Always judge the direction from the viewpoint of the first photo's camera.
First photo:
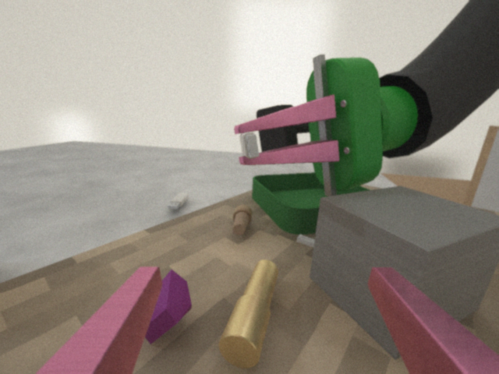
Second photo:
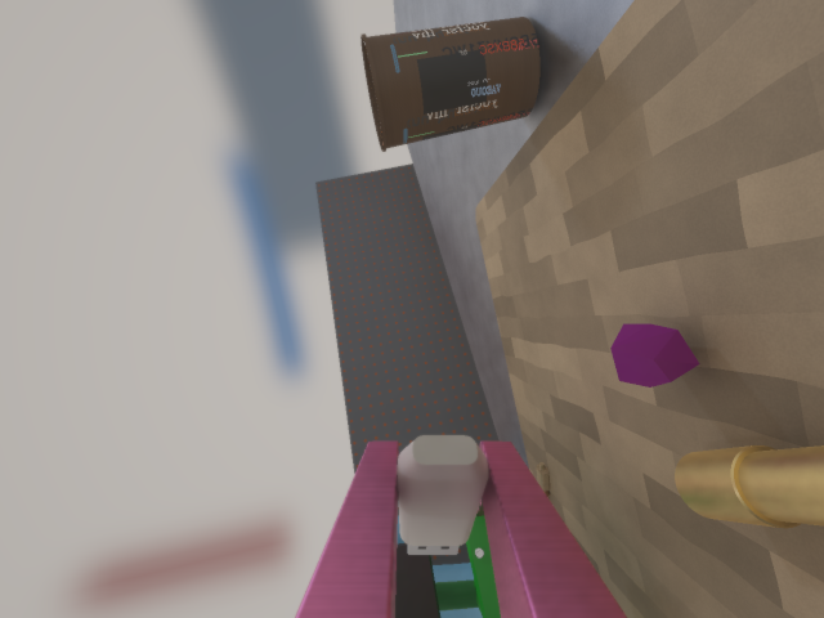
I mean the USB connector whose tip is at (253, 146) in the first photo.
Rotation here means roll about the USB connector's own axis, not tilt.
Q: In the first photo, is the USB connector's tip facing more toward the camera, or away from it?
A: Toward
